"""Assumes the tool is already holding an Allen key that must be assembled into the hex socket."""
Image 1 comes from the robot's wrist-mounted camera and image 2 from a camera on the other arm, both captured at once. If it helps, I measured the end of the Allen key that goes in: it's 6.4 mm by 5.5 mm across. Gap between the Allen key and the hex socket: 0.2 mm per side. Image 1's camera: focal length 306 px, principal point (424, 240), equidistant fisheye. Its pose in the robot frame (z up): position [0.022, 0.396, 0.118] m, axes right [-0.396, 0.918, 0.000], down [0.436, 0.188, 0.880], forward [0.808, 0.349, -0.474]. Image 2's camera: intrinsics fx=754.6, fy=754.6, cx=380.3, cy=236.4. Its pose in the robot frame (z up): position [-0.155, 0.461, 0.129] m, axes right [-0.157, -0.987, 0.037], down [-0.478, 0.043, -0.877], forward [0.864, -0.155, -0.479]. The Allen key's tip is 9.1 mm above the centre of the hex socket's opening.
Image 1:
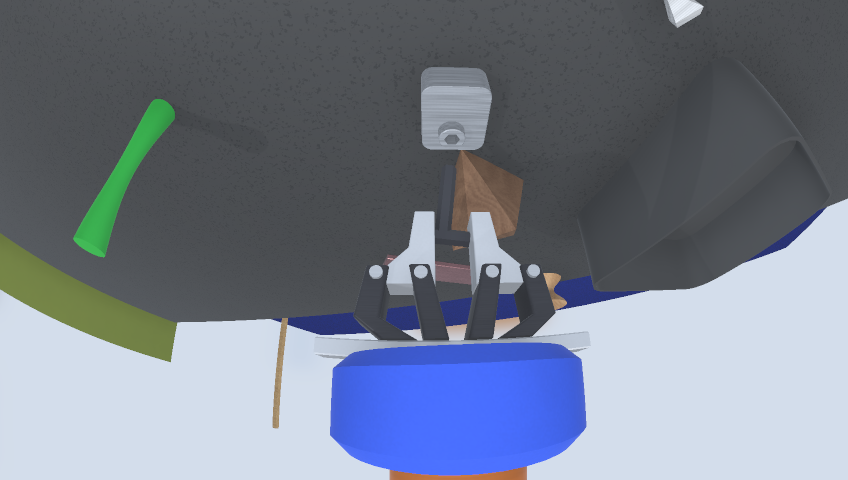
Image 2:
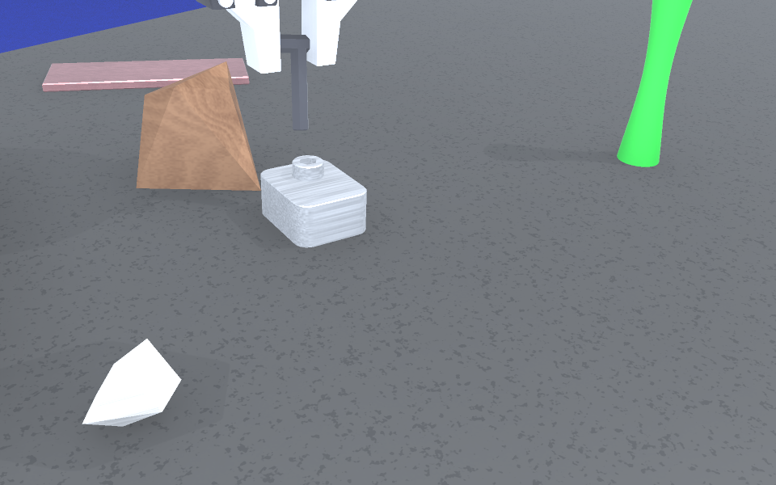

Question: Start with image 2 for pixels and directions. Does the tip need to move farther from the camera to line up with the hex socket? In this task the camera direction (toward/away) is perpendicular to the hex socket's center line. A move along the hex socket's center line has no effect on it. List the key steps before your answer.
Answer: Image 2: tip at (300, 130), hex socket at (308, 161)
Image 1: tip at (449, 167), hex socket at (452, 139)
Let g be the gap along the axis, d the offset away from image 2's camera, and s the offset to the right in image 2
s ≈ -2.6 mm
In image 2 it looks 11.3 mm out along the axis: 0.92 g + 0.39 d = 11.3
In image 1 it looks -2.2 mm across the axis (right is positive): -0.57 d - 0.82 s = -2.2
Solving: g = 9.1 mm, d = 7.6 mm
Final answer: No

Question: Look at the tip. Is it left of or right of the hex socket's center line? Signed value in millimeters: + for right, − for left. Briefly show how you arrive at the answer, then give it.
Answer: Tip at (300, 130), hex socket at (308, 161)
Gap along the axis ≈ 9.1 mm
Pushed straight in, it lands at (300, 153)
Its miss has a component of 7.0 px left
Scale that way ≈ 2.73 px/mm
Offset = 7.0 / 2.73 = 2.6 mm
Final answer: -2.6

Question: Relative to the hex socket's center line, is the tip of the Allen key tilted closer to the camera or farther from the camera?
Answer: Closer
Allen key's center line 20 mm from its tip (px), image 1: (444, 211)
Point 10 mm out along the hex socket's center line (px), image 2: (307, 135)
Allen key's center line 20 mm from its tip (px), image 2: (299, 74)
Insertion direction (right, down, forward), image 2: [-0.04, 0.88, 0.48]
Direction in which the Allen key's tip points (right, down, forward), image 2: [0.00, 0.98, 0.22]
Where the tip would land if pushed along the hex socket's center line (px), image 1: (448, 152)

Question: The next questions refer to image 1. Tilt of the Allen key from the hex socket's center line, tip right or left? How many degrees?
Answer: 8° right

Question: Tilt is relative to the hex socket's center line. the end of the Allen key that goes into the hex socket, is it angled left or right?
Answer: right
